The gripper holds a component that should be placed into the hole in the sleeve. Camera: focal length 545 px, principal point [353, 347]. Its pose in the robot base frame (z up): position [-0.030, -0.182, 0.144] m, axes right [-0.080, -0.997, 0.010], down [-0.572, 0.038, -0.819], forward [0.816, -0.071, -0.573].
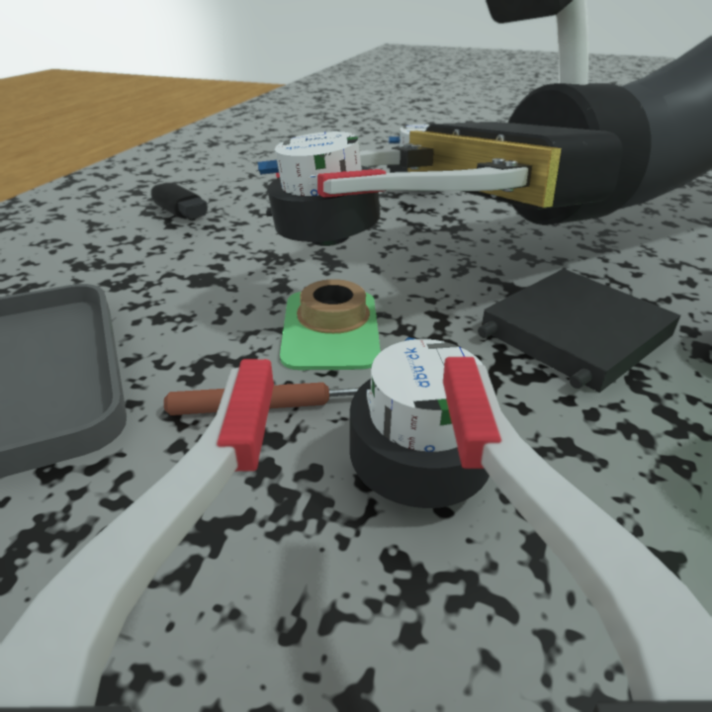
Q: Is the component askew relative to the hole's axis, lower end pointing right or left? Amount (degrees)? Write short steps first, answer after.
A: Lower end at [330, 237]
30 mm back along its center line: [320, 173]
If it were straight, that would be at [329, 173]
The difference has a component of 8.2 px left
At about 2.32 px/mm, that's 8.2 / 2.32 = 3.5 mm
Its tail end leans asin(3.5 / 30) = 7° that way, so its lower end points right
So: 7° right
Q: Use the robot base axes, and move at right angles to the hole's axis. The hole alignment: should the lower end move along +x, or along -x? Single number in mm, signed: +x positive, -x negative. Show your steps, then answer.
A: Move right ≈ 1.0 mm, along [-0.04, -1.00, 0.00]
Move to the far side ≈ -5.2 mm, along [1.00, -0.04, 0.00]
x: 1.0 × -0.04 + -5.2 × 1.0 = -5.2 mm
So: -5.2
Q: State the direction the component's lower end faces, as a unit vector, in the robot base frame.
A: [-0.01, -0.12, -0.99]
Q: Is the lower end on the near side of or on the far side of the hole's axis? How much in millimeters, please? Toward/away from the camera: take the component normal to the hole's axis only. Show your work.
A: Lower end at [330, 237], hole at [333, 294]
Gap along the axis ≈ 27.0 mm
Pushed straight in, it lands at [331, 289]
Its miss has a component of 5.2 px to the far side
Scale that way ≈ 1.0 px/mm
Offset = 5.2 / 1.0 = 5.2 mm
So: 5.2 mm to the far side
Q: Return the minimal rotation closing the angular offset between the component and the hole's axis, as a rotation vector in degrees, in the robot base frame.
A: [7, -1, 0]
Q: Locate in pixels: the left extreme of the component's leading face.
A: [310, 240]
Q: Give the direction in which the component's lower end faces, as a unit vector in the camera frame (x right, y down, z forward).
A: [0.11, 0.82, 0.57]
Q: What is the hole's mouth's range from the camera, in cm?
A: 26.5 cm
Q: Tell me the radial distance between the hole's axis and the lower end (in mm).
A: 5.3
